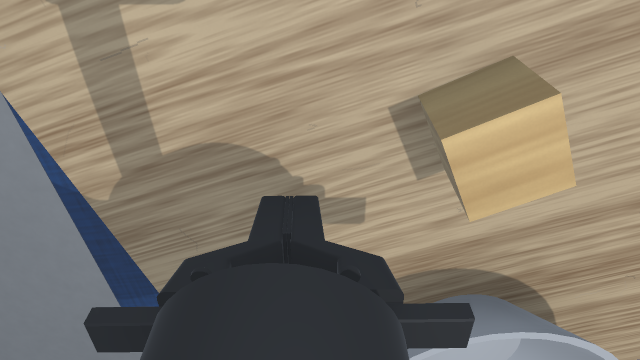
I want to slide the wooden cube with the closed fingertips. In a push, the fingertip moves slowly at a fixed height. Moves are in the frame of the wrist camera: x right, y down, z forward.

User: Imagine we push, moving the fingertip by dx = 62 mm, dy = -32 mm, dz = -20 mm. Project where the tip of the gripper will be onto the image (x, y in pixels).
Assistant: (485, 114)

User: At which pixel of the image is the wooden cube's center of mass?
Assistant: (491, 137)

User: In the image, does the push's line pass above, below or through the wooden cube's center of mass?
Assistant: Above it

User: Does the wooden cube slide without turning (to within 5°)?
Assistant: No.
